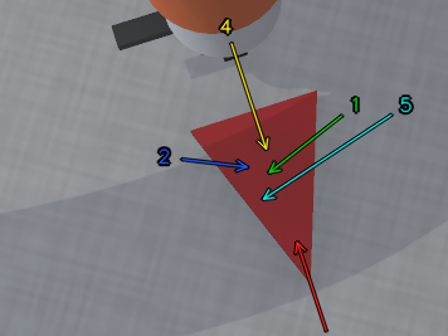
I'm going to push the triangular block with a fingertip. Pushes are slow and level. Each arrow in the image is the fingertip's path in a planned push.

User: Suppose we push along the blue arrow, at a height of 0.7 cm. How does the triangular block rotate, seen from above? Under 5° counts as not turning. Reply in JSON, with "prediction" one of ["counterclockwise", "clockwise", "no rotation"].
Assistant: {"prediction": "clockwise"}
